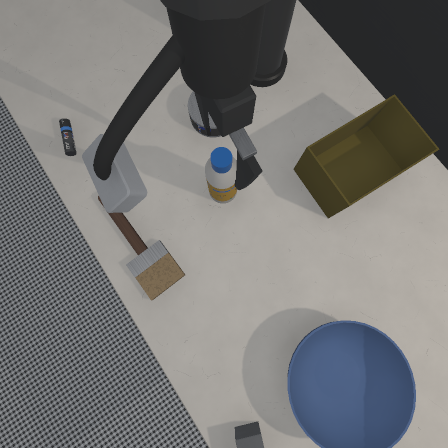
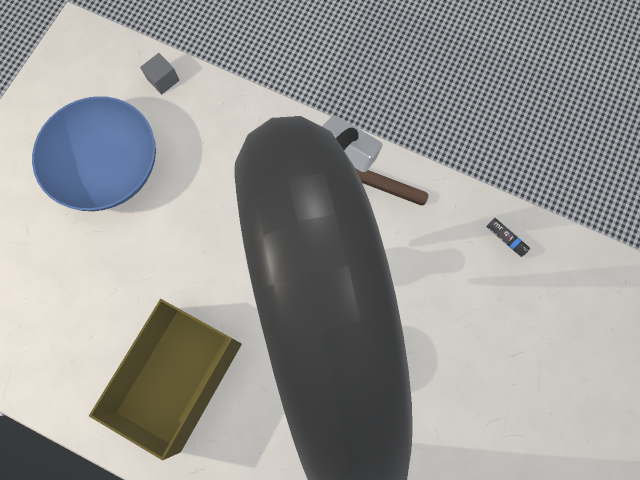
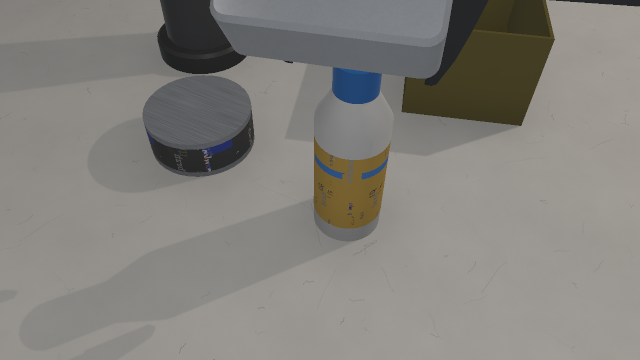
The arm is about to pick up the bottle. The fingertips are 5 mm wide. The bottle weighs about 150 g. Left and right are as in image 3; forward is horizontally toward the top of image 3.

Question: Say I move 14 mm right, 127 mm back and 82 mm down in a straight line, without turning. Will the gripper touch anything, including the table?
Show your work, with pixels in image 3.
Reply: Path of the gripper's tip: [357, 72] to [385, 347]
Height above the table: 128 mm to 46 mm
Nothing is in the way.
Answer: No.
